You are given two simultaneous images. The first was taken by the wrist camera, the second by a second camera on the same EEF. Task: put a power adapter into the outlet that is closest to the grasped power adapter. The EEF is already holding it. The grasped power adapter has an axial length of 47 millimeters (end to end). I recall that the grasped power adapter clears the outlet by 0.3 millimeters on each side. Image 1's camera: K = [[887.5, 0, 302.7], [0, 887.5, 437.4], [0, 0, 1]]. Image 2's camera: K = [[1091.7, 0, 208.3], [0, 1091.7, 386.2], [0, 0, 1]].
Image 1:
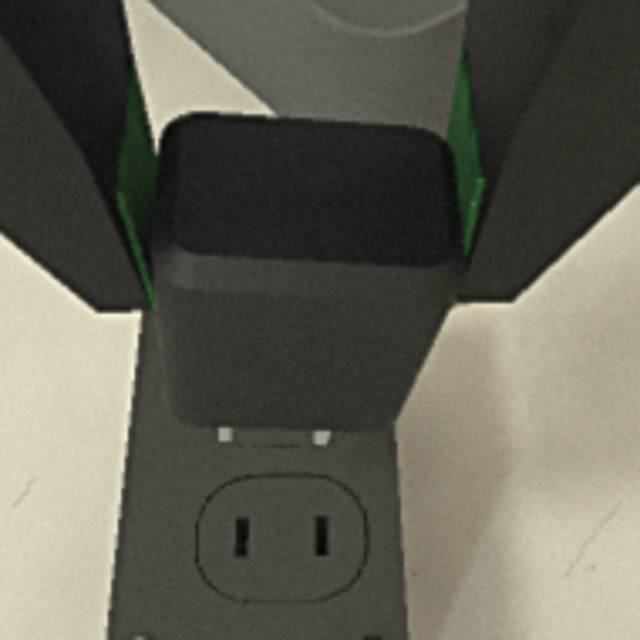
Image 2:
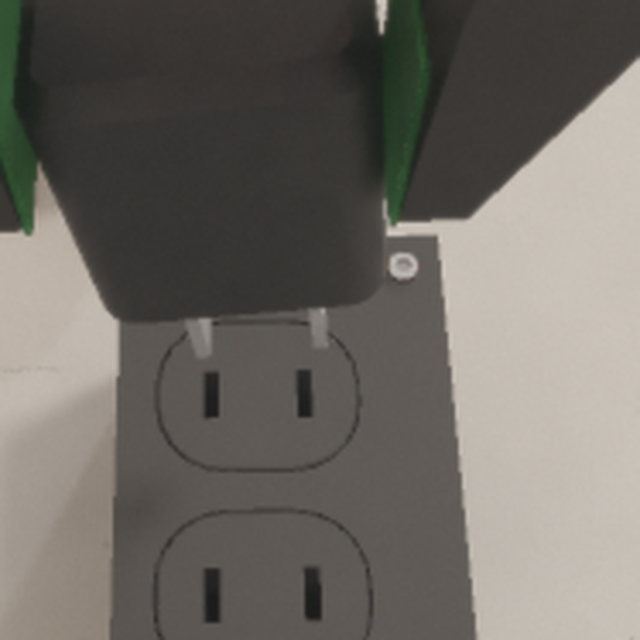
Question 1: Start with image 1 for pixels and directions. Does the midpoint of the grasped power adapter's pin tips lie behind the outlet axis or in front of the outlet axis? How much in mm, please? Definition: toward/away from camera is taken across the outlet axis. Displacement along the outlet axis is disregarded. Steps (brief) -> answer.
Image 1: tip at [272, 421], outlet at [281, 536]
Image 2: tip at [261, 328], outlet at [257, 393]
Let g be the gap along the axis, d the offset away from image 1's camera, and s the offset to the right in image 1
s ≈ 0.7 mm
In image 1 it looks 15.1 mm out along the axis: 0.4 g + 0.92 d - 0.01 s = 15.1
In image 2 it looks 7.1 mm out along the axis: 0.37 g - 0.91 d - 0.17 s = 7.1
Solving: g = 28.9 mm, d = 3.8 mm
Final answer: behind, 3.8 mm

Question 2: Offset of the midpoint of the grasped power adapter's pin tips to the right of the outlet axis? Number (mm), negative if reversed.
0.7

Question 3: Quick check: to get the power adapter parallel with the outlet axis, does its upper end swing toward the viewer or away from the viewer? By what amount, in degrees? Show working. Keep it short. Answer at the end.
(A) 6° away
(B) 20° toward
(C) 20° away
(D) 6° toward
If it were straight, the power adapter would be seen about 31° from end-on
It's seen about 25° from end-on
Its upper end leans 31 - 25 = 6° toward the viewer, so its tip points away from the viewer
Final answer: A

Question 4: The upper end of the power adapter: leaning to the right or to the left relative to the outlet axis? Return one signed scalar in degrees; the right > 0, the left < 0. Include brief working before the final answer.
Tip at [272, 421]
30 mm back along its center line: [294, 299]
If it were straight, that would be at [255, 274]
The difference has a component of 34.6 px to the right
At about 9.74 px/mm, that's 34.6 / 9.74 = 3.6 mm
Its upper end leans asin(3.6 / 30) = 7° that way, so its tip points to the left
Final answer: 7

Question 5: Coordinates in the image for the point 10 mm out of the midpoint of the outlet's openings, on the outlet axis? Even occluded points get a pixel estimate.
[278, 509]

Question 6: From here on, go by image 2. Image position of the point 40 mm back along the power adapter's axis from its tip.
[203, 66]

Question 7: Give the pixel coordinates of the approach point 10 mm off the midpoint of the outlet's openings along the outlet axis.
[259, 364]

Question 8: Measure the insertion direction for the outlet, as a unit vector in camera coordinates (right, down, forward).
[0.02, 0.38, 0.93]

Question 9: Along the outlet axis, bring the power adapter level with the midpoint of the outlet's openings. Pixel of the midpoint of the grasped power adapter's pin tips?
[256, 421]

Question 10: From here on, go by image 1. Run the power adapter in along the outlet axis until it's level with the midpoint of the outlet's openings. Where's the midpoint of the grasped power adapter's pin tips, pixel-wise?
[283, 513]
